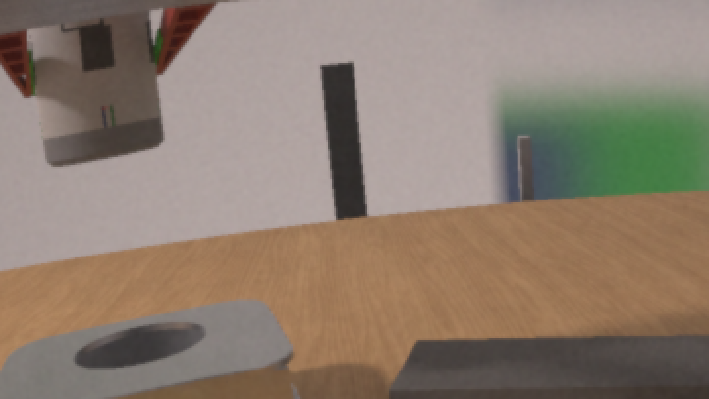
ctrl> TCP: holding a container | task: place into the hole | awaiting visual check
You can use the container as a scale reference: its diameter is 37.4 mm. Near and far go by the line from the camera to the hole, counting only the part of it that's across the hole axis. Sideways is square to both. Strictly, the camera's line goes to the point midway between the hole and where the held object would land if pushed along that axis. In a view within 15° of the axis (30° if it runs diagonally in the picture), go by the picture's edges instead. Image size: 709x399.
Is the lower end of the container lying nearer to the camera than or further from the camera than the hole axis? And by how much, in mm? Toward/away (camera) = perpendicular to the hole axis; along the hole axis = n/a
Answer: Hard to tell from this view: somewhere between 6.0 mm nearer and 5.0 mm further. I'd look again from closer, or from another side.
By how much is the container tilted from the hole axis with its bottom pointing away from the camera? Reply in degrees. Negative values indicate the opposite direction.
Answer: 0
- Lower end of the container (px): (106, 156)
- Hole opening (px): (139, 343)
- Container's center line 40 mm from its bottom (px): (89, 28)
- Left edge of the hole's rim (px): (73, 358)
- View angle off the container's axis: 87 deg
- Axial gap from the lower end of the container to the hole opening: 60.9 mm
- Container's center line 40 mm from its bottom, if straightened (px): (90, 28)
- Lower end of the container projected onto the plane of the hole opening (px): (138, 344)
